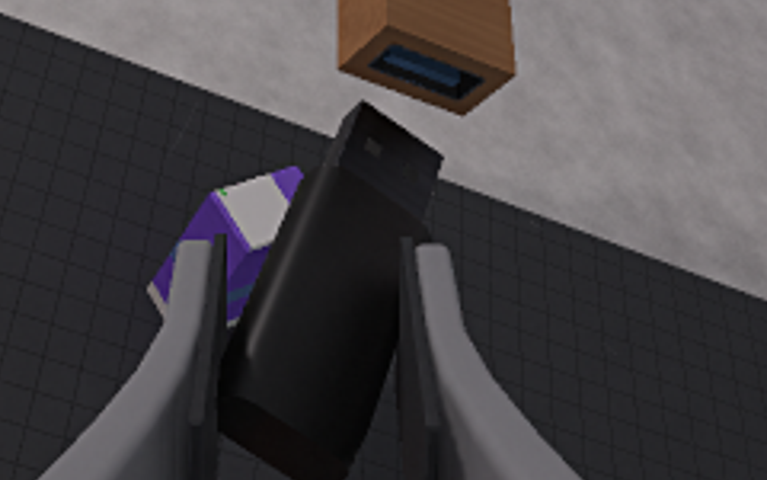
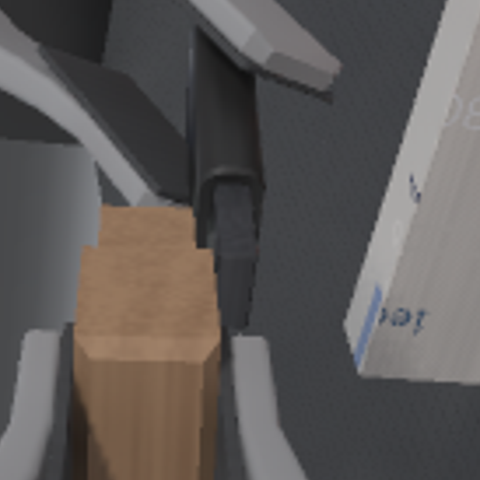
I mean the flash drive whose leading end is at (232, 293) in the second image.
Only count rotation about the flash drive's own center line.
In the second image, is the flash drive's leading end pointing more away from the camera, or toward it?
toward
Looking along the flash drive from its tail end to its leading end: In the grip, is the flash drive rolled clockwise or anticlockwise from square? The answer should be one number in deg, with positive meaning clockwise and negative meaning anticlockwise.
31
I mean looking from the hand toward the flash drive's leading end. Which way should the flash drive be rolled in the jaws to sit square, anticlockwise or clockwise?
anticlockwise
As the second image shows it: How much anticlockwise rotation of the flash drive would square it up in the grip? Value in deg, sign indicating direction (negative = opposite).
-31
